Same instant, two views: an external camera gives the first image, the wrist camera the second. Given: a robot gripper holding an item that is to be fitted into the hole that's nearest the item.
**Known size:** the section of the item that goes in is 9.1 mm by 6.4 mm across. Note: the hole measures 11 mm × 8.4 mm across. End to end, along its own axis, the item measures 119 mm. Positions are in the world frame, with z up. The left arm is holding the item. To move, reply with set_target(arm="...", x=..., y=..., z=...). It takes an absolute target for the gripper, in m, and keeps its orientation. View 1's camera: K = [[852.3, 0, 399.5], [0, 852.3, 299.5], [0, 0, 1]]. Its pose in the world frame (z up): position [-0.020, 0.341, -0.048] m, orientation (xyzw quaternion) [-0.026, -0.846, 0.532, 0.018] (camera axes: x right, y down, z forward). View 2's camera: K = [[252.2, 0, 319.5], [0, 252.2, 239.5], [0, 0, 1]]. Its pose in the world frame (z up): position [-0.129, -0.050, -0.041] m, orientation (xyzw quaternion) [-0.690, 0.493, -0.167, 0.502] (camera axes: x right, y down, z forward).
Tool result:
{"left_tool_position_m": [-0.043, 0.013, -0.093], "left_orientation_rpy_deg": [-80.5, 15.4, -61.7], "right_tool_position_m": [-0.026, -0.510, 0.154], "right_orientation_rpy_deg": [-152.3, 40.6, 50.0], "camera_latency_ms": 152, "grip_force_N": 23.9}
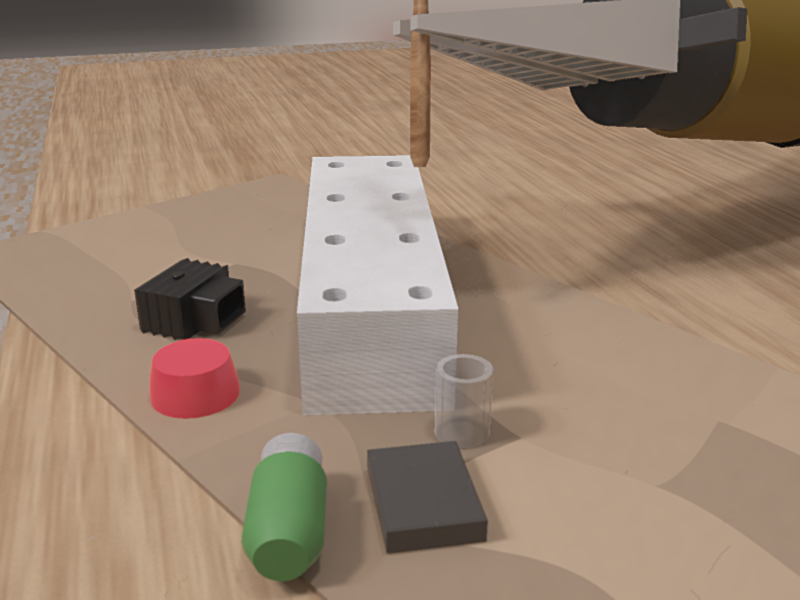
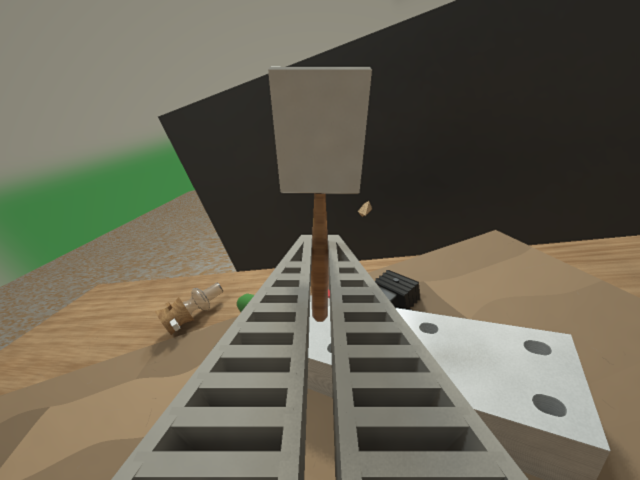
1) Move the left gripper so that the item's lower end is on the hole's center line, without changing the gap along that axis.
set_target(arm="left", x=-0.039, y=0.013, z=-0.093)
